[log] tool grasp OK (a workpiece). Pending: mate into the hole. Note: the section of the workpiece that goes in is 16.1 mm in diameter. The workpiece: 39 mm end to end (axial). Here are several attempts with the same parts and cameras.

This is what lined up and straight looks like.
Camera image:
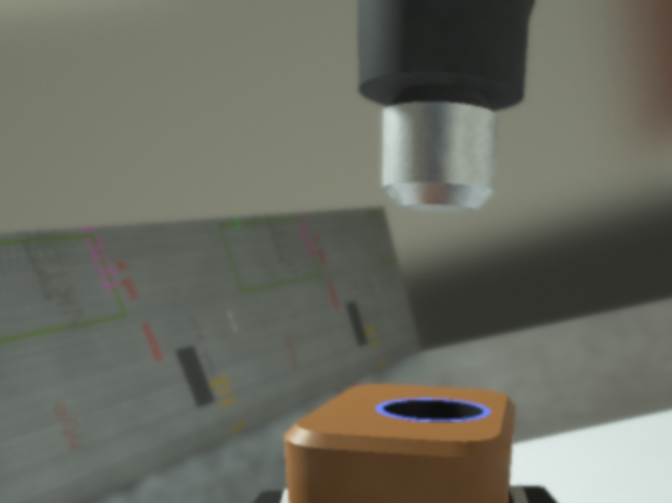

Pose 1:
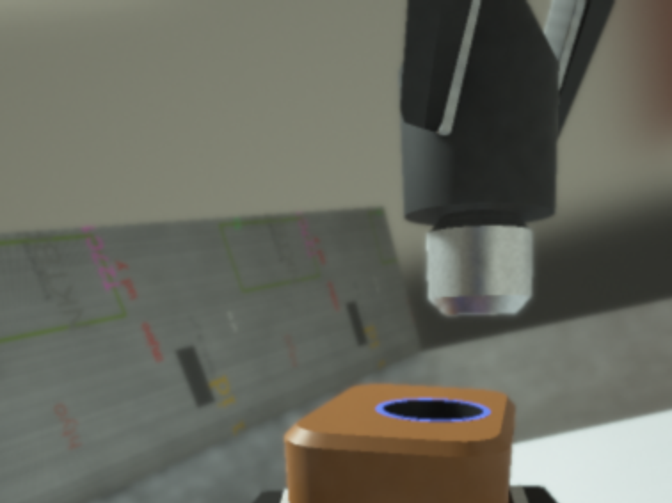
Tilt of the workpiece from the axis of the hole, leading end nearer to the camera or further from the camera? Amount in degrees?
4° nearer
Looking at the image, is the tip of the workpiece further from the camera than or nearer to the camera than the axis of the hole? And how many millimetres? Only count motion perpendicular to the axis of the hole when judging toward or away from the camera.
2.1 mm further

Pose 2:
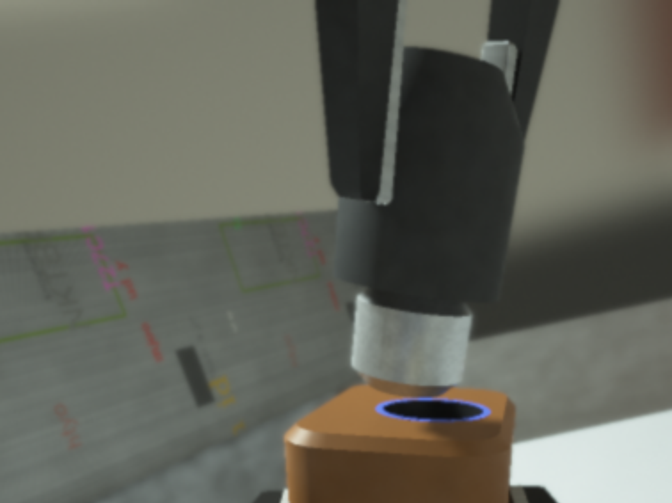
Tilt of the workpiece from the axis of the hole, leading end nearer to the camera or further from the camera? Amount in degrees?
4° further
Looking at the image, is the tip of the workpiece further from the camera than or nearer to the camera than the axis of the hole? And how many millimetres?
9.3 mm nearer

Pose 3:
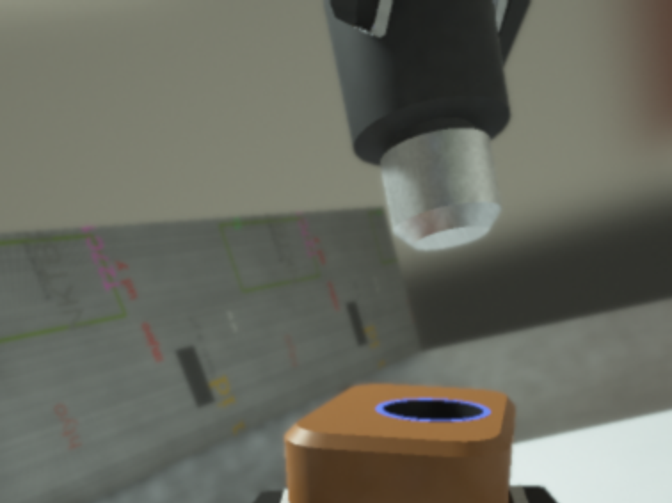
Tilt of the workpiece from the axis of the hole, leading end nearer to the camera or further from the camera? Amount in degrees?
10° nearer
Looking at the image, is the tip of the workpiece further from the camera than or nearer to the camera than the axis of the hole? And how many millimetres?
1.1 mm nearer

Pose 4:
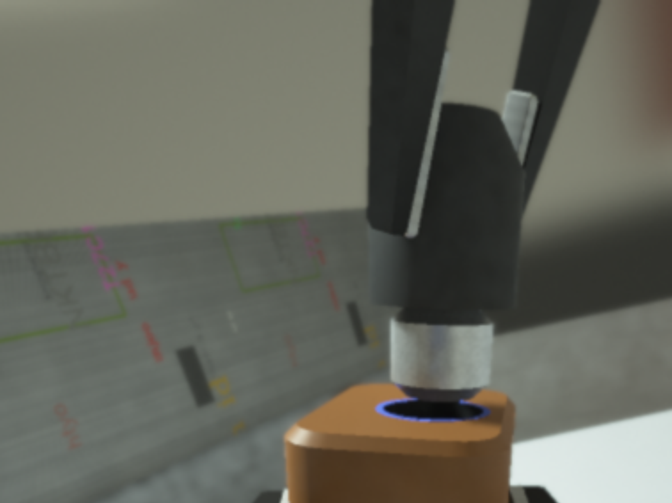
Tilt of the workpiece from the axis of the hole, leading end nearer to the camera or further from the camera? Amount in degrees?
0°
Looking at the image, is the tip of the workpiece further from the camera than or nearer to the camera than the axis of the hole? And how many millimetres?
1.5 mm further

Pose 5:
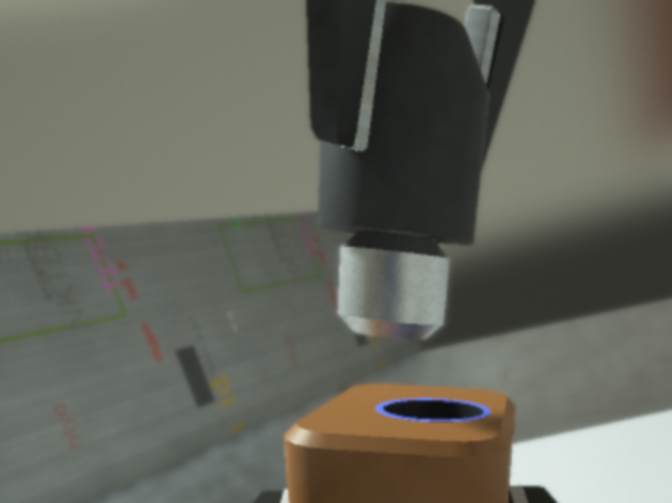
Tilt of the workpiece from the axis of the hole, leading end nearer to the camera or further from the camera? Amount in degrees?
1° nearer
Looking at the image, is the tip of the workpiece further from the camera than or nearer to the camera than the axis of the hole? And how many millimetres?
1.1 mm nearer
